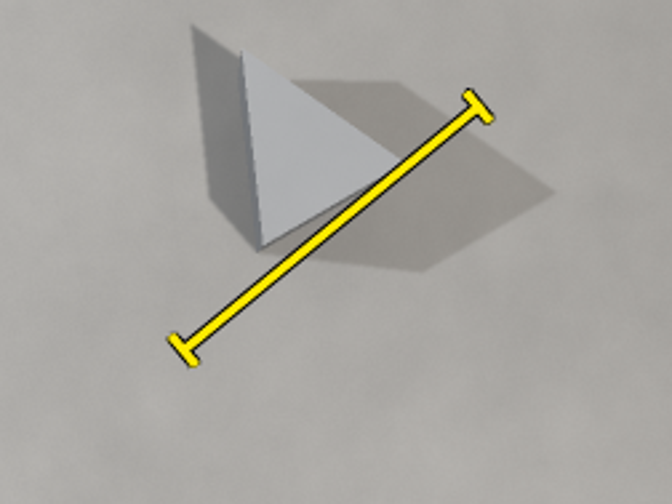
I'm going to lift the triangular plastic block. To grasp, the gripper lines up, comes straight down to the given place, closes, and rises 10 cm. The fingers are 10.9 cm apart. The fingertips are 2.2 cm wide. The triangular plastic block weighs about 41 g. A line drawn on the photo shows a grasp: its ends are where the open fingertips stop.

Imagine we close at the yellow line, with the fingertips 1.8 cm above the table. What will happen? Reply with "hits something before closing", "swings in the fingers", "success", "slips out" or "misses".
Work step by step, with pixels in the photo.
Open fingertips: (183, 350) and (478, 106)
Way in: clear.
The fingers overlap it by 2.6 cm from their tips.
Width at the pads: 4.1 cm
Once gripped, the pads press on it head-on.
Weight: about 41 g
Center of mass: (297, 161), 1.5 cm horizontally from the middle of where it's gripped
The pads can hold that.
Answer: success
